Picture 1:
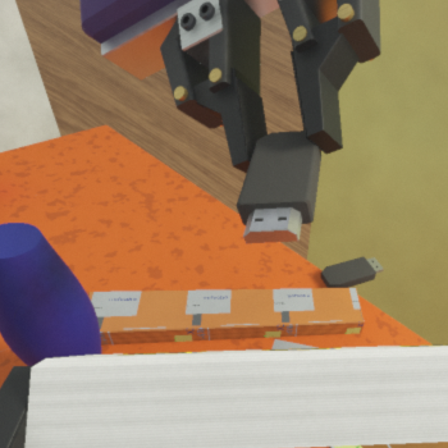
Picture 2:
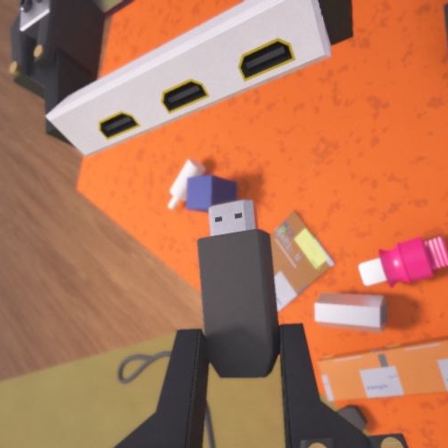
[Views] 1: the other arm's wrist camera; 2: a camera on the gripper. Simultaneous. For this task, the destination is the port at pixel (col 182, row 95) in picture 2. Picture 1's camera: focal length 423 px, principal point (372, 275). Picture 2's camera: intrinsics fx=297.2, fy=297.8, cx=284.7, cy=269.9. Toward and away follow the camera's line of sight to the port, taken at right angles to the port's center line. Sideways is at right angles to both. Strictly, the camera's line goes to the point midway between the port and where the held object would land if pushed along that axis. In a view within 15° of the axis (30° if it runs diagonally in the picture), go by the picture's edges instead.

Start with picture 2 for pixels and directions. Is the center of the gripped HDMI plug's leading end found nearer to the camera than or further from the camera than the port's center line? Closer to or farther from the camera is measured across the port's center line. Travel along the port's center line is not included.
further
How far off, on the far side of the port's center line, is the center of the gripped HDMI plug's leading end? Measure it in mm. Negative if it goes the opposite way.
4
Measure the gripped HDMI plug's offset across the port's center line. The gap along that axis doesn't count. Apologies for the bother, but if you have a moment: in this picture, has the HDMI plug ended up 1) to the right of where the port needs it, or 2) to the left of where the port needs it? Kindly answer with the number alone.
1
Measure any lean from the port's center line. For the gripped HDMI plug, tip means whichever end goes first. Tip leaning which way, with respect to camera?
Toward the camera.
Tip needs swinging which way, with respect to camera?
Away from the camera.
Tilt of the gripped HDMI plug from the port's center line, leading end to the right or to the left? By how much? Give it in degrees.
26 degrees left
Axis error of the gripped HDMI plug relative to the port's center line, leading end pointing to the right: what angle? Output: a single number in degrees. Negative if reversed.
-26
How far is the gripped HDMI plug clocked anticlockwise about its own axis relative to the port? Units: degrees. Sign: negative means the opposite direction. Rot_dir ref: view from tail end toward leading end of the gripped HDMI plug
-5
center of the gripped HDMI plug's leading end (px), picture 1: (270, 236)
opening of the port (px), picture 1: (301, 349)
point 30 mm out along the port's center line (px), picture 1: (301, 203)
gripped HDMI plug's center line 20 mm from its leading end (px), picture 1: (280, 190)
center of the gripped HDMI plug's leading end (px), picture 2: (230, 204)
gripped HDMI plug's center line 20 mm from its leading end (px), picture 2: (236, 273)
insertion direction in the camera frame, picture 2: [0.10, -0.80, 0.59]
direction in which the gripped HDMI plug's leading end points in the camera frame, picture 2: [-0.10, -0.99, 0.06]
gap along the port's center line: 28 mm
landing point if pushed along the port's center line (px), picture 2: (247, 148)
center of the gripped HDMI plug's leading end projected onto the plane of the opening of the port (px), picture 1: (269, 347)
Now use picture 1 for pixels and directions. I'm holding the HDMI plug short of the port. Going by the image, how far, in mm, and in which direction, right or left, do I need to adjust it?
7 mm, right
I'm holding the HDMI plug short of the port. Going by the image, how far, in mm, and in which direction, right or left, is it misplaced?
7 mm, left
